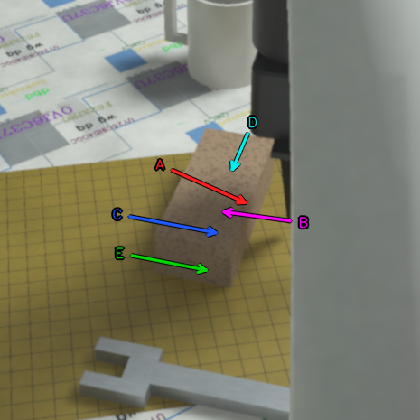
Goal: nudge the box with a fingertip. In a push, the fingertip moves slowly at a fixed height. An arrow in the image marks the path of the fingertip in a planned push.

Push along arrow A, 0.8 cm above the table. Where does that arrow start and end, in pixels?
From [172, 170] to [245, 202]

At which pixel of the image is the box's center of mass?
[217, 203]

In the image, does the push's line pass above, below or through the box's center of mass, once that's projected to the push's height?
Above it

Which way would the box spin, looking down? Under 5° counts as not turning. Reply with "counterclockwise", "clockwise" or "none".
clockwise
